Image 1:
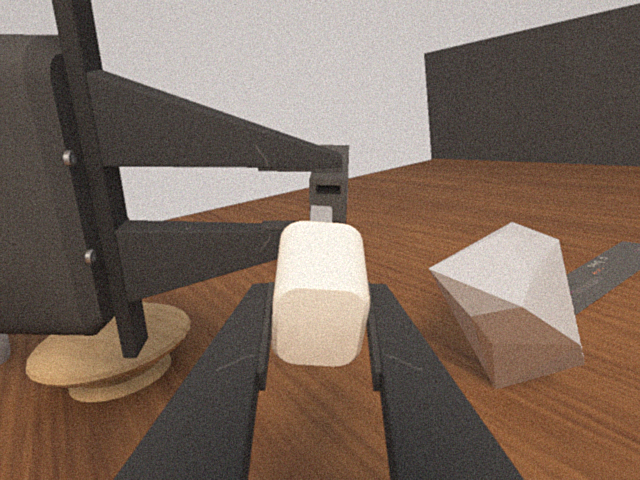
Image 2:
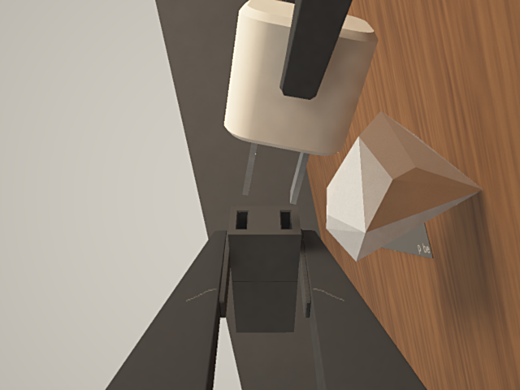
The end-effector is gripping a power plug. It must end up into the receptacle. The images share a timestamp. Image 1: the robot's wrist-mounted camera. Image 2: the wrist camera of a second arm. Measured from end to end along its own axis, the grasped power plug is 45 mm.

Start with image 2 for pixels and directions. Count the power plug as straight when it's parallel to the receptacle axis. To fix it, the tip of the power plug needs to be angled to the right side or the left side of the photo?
It needs to be angled to the right side.
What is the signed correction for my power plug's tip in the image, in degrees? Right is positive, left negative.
10°
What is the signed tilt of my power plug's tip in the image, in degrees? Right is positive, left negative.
-10°
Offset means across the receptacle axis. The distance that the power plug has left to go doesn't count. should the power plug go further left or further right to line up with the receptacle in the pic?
further left
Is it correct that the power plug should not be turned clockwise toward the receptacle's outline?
Yes
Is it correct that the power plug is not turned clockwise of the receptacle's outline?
No
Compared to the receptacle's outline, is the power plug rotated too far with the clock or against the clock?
with
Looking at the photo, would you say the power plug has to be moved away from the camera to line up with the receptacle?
Yes
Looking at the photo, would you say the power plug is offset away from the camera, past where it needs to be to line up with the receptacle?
No
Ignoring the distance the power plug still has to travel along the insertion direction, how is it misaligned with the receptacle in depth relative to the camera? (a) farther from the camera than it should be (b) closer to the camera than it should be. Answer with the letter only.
b
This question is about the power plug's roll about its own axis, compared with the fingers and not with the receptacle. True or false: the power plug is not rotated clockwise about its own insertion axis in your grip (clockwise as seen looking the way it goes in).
False
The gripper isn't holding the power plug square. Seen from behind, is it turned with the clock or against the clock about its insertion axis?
It's turned with the clock.
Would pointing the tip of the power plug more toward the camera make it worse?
Yes
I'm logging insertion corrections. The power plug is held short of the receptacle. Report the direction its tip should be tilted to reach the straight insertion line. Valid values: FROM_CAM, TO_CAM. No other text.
FROM_CAM
